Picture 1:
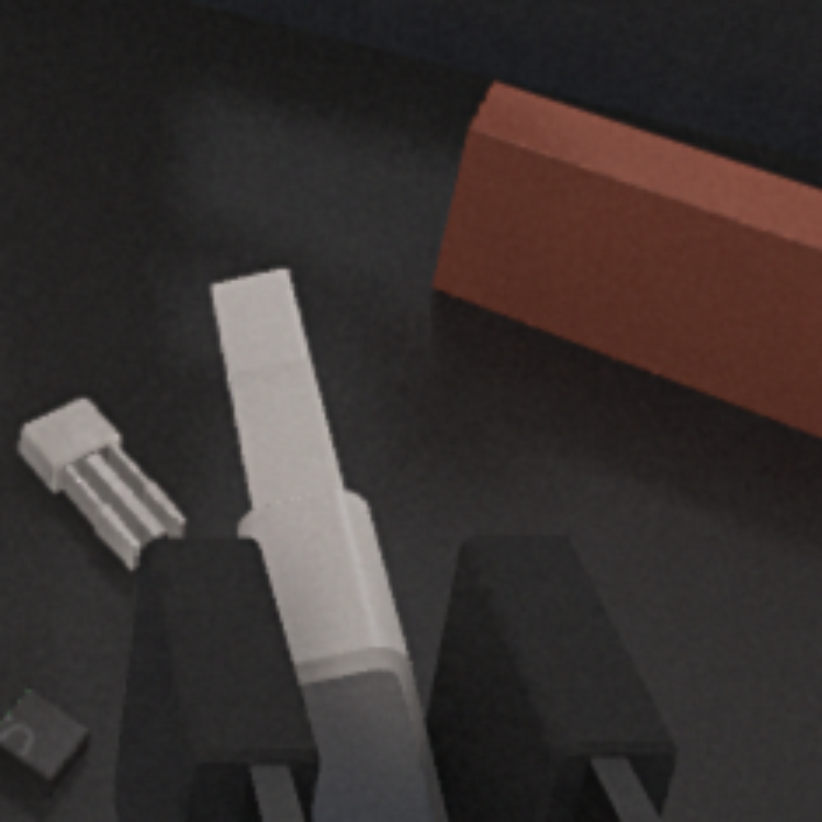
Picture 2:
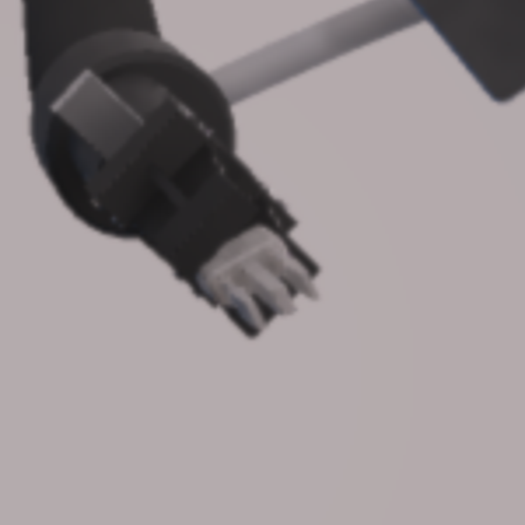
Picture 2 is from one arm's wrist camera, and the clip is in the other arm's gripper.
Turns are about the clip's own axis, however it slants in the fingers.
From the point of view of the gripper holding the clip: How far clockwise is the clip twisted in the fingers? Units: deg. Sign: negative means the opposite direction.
-19
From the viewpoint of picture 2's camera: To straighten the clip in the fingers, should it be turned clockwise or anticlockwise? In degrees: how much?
anticlockwise, 19 degrees
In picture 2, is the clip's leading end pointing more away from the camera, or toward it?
toward
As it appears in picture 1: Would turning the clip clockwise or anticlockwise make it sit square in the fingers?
clockwise
